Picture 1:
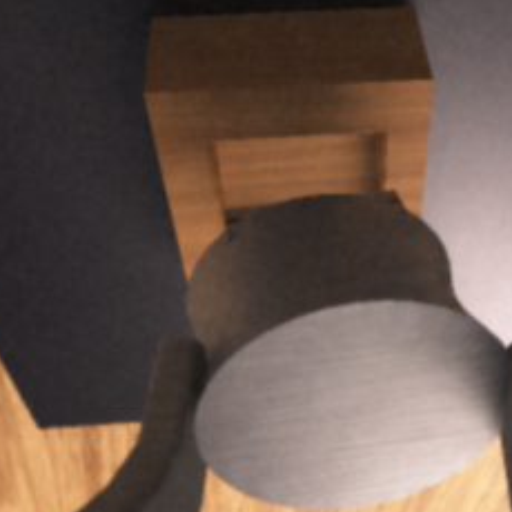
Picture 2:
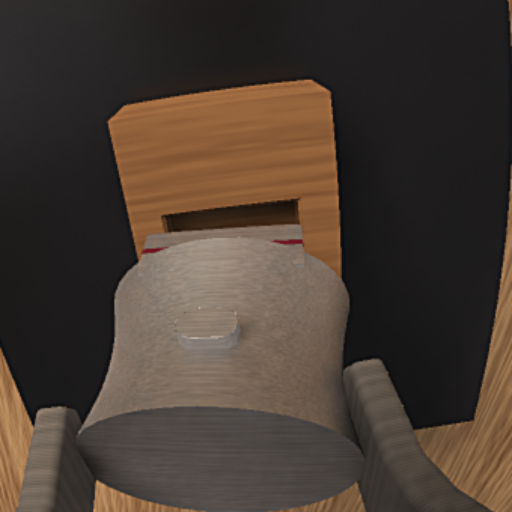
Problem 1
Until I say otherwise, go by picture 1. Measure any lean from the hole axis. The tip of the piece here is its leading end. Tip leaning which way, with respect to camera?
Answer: Away from the camera.
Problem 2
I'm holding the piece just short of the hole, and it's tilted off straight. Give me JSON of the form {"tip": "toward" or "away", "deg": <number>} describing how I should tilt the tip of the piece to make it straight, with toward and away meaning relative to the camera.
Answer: {"tip": "toward", "deg": 15}
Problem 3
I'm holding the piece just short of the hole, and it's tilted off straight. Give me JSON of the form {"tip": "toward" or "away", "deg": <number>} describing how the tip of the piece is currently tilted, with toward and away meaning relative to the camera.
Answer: {"tip": "away", "deg": 15}
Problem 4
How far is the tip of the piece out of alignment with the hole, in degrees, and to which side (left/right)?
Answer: 6 degrees, left
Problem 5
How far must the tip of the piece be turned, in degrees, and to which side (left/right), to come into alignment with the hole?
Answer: 6 degrees, right
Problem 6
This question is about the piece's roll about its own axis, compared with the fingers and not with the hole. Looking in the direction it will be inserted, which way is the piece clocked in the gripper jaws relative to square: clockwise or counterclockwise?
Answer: Counterclockwise
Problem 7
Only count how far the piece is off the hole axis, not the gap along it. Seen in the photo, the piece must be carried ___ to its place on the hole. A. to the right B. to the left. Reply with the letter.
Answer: B
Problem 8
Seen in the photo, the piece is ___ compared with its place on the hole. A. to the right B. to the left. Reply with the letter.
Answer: A
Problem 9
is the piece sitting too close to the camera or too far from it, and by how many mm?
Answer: too far from the camera, 3.4 mm
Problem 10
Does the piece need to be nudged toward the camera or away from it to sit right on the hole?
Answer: Toward it
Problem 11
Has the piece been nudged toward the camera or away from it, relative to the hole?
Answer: Away from it
